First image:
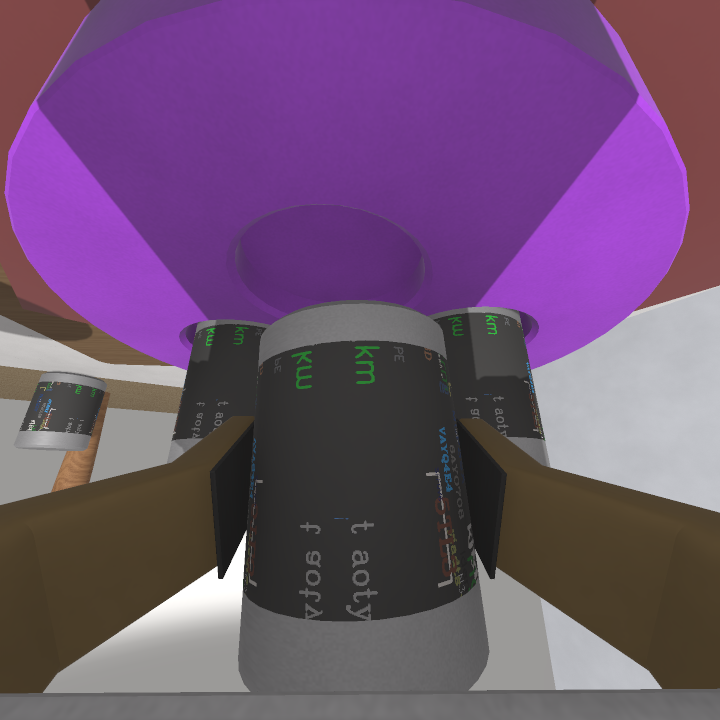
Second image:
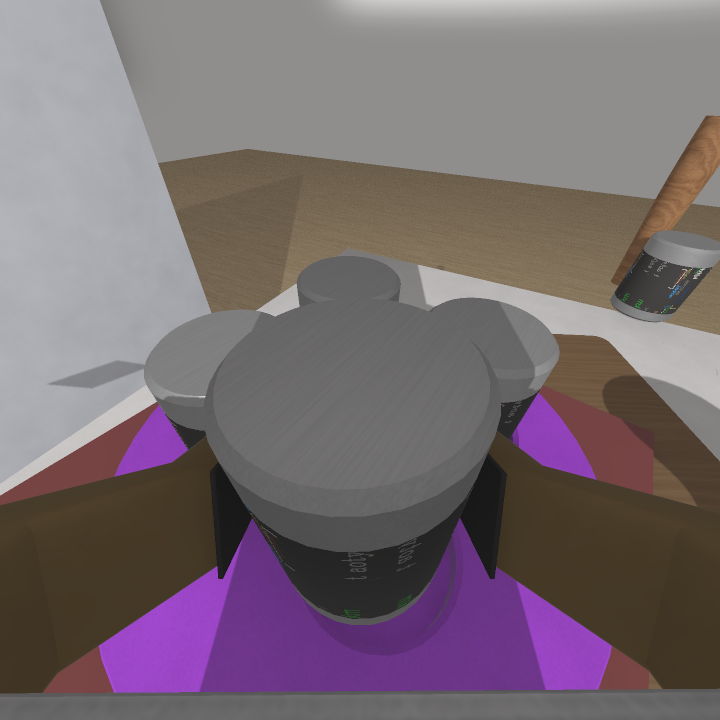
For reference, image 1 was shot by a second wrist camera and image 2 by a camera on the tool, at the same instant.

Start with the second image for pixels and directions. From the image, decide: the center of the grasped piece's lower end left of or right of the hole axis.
Left

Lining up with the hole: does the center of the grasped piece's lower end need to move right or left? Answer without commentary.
Right

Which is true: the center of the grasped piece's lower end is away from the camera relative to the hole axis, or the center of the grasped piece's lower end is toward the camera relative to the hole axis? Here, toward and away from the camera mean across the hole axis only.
Toward

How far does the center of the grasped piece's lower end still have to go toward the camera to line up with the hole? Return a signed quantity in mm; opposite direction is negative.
-3
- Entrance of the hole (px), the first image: (332, 285)
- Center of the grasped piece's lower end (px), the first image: (352, 341)
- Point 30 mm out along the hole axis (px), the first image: (327, 386)
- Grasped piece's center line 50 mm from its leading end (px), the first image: (361, 561)
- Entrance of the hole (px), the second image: (378, 539)
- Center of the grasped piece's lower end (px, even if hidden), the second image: (361, 524)
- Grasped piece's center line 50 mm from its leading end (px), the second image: (354, 416)
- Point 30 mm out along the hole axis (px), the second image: (384, 501)
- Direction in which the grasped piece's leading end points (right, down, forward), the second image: [0.03, 0.76, 0.65]
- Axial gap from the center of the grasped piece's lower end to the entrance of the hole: 18 mm
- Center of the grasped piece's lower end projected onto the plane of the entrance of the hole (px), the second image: (359, 545)
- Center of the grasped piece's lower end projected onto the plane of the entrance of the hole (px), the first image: (353, 282)

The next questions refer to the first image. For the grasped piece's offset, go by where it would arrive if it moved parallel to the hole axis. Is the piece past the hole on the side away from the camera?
No

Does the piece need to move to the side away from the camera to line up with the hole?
Yes
